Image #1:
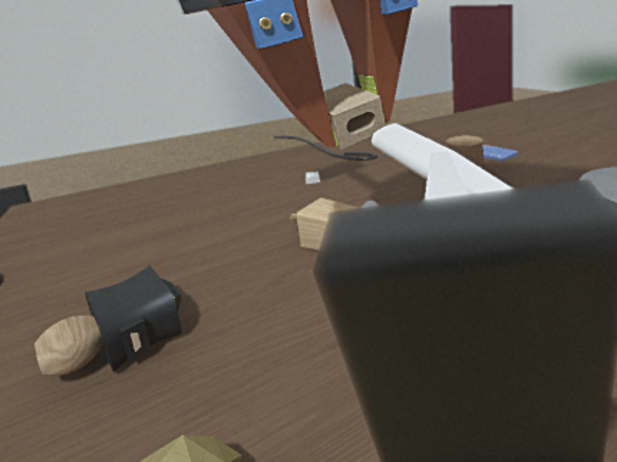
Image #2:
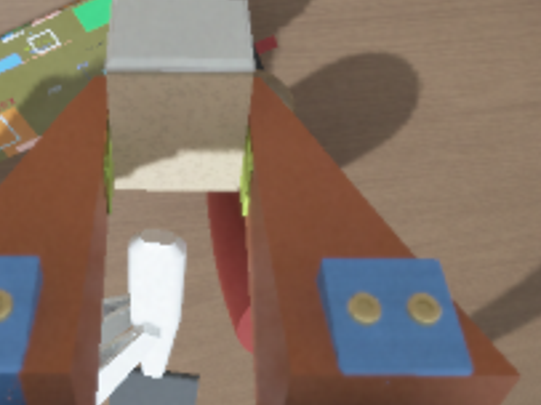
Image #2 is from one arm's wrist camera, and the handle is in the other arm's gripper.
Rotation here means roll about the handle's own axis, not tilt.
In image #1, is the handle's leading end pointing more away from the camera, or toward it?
Away
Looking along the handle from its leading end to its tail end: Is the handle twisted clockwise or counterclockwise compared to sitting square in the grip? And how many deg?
Clockwise, 7°
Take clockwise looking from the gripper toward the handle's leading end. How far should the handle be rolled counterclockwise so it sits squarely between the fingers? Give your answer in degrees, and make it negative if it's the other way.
-7
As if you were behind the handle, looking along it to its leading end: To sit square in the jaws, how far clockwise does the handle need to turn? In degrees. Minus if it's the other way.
7
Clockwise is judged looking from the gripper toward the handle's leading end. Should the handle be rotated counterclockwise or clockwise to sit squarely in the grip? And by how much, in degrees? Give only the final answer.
Clockwise, 7°
